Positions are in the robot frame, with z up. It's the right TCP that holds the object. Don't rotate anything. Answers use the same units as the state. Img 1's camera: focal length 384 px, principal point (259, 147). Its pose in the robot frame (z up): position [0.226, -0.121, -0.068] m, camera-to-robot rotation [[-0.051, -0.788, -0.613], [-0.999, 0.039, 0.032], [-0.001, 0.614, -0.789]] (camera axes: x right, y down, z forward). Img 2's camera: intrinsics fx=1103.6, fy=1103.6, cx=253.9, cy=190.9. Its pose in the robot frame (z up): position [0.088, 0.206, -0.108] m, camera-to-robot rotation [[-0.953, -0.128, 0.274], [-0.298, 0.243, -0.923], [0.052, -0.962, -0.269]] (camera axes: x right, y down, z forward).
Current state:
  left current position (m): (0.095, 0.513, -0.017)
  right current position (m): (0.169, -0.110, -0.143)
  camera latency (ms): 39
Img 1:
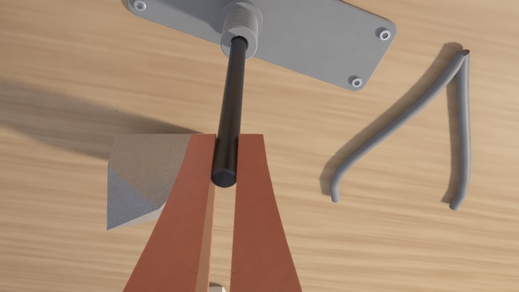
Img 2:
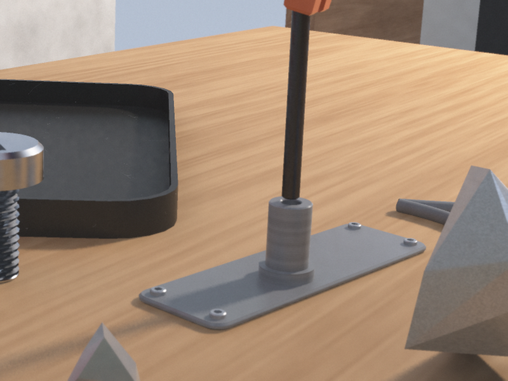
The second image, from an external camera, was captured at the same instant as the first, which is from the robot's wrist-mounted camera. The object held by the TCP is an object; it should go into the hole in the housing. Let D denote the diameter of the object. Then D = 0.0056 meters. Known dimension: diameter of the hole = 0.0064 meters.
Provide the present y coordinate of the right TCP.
-0.110 m

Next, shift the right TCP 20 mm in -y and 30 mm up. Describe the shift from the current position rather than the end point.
(0.000, -0.020, 0.030)
